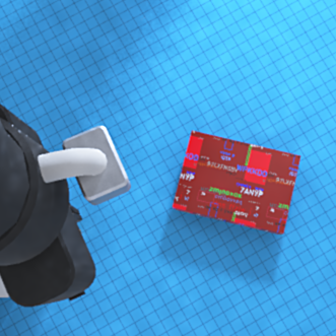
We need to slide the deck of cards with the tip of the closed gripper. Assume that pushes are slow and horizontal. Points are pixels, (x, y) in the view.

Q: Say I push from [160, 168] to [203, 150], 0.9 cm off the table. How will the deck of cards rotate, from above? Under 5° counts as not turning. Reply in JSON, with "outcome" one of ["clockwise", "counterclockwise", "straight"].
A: {"outcome": "clockwise"}
